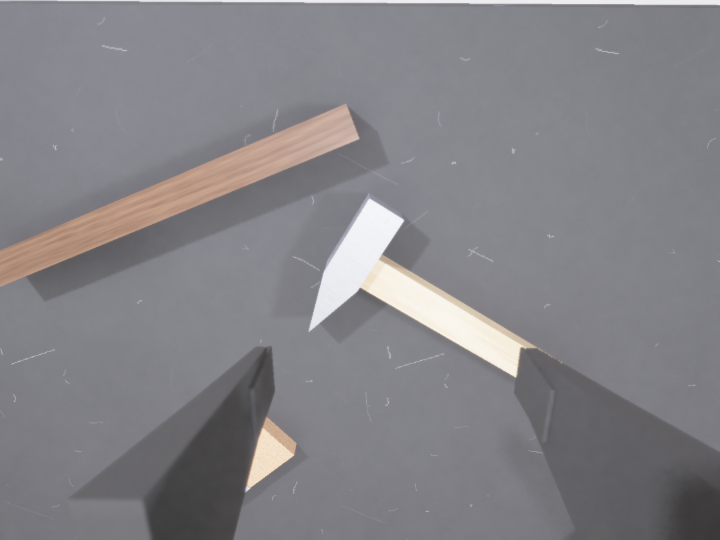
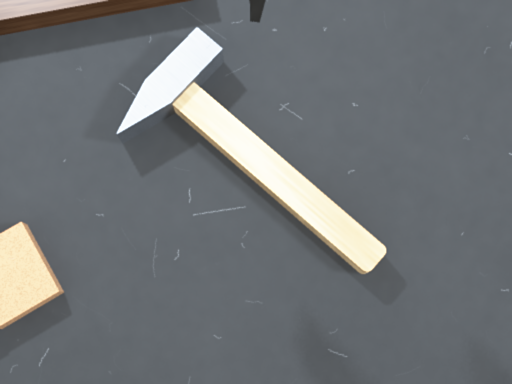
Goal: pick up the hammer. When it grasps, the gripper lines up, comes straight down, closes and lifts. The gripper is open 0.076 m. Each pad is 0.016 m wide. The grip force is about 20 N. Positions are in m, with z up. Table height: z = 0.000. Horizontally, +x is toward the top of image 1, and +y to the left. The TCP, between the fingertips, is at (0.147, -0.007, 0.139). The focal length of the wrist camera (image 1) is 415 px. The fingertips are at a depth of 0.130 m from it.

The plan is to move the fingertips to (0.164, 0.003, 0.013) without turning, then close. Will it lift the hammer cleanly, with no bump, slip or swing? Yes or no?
Yes

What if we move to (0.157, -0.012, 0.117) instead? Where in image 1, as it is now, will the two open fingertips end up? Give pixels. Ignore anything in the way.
(299, 311) and (514, 312)

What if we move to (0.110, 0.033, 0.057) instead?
(235, 346) and (378, 347)

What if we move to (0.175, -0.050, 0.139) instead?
(416, 287) and (677, 288)

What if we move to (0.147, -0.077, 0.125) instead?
(486, 348) and (709, 349)
